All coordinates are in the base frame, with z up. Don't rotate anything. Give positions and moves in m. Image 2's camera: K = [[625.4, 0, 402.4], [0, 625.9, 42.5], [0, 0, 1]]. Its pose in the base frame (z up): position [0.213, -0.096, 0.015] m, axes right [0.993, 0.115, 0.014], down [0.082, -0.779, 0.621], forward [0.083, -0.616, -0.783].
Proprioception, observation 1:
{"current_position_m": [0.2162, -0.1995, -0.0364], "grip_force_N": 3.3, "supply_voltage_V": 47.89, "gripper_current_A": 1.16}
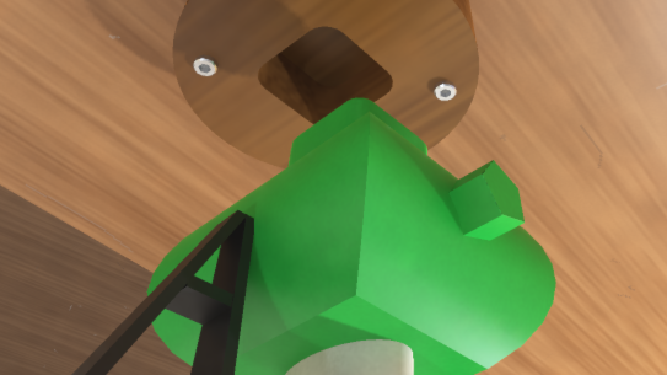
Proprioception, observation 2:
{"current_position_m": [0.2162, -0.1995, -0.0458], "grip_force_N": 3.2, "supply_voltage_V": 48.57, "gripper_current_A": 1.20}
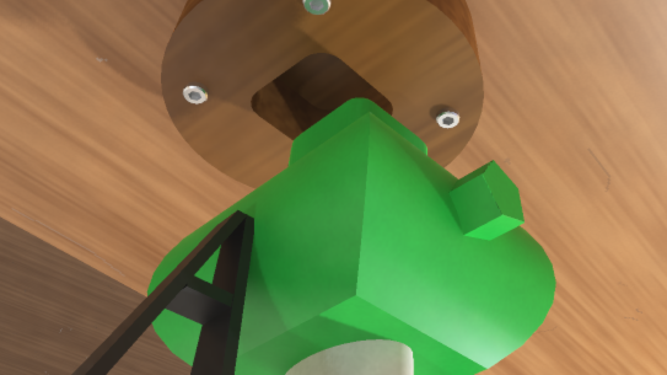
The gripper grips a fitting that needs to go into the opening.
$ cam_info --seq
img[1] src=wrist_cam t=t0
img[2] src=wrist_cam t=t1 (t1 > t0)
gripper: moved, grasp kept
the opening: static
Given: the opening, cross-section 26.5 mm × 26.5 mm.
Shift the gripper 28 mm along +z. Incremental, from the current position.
[0.0000, 0.0000, 0.0280]
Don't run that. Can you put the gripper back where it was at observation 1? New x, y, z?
[0.2162, -0.1995, -0.0364]
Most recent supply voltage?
48.57 V
